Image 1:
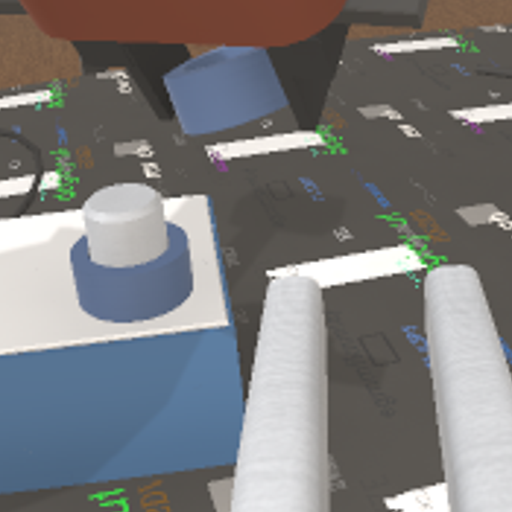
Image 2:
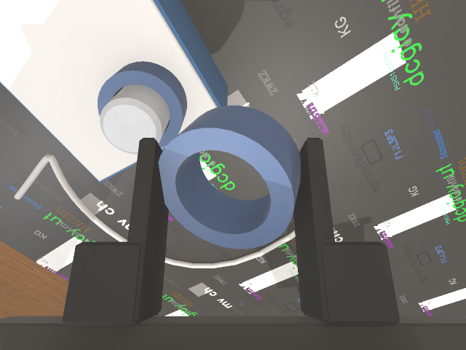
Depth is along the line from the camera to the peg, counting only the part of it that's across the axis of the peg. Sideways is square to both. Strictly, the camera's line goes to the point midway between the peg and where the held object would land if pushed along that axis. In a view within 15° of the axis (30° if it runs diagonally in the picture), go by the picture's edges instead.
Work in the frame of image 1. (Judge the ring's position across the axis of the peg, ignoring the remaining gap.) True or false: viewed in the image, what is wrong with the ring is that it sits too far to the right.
True
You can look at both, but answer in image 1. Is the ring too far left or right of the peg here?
right
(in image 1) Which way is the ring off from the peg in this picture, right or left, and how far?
Right, 39.3 mm
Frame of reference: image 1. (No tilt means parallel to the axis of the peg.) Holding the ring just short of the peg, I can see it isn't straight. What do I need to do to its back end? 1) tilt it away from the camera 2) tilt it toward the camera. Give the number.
2
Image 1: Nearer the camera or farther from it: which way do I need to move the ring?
Farther from it.
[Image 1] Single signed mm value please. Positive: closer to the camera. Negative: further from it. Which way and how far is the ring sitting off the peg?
18.4
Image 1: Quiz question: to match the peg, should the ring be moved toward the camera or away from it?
Away from it
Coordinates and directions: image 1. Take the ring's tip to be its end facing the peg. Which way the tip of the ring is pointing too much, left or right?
It points too much to the right.
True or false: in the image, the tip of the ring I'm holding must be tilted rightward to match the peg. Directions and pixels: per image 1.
False
